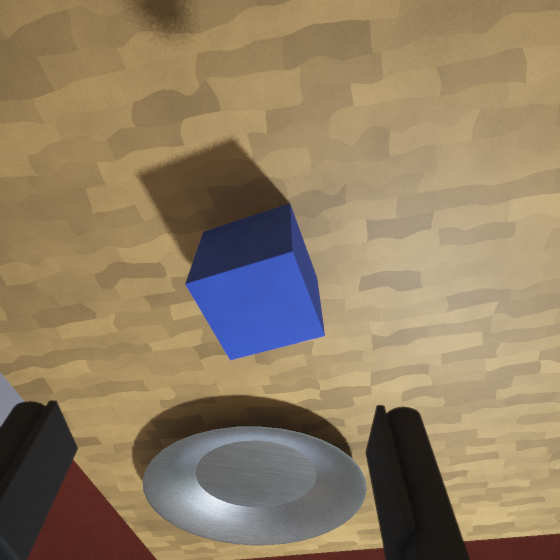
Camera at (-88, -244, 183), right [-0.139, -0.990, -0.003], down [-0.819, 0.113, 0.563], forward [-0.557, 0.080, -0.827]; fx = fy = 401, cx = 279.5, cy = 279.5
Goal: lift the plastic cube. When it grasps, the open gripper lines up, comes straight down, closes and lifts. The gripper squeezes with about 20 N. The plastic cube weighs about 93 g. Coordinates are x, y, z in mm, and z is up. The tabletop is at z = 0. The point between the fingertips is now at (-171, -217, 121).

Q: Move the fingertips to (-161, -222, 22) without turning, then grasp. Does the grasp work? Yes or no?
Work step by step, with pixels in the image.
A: Open fingertips: (167, 214) and (338, 217)
Their height above the table: 22 mm
Way in: clear.
The fingers overlap it by 25 mm from their tips.
They only catch its edge, so the first finger pushes it aside.
Answer: No

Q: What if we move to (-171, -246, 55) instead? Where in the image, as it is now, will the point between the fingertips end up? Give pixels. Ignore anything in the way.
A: (317, 270)

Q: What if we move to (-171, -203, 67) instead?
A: (200, 301)

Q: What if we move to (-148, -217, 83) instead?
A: (219, 267)

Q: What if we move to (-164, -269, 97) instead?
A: (408, 322)
